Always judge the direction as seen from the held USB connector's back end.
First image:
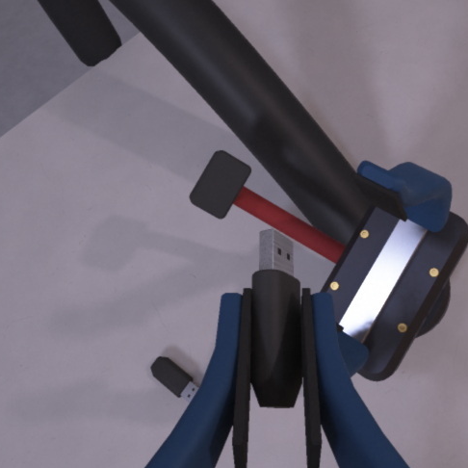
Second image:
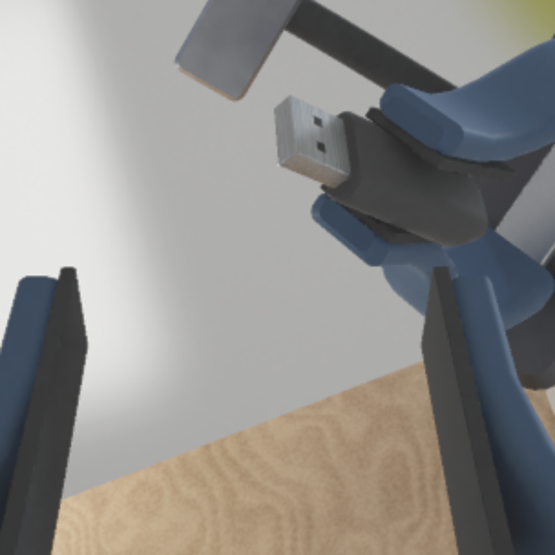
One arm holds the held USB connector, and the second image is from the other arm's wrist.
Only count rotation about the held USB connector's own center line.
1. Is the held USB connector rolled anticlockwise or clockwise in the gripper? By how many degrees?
Anticlockwise, 29 deg

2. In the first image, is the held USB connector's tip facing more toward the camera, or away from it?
Away
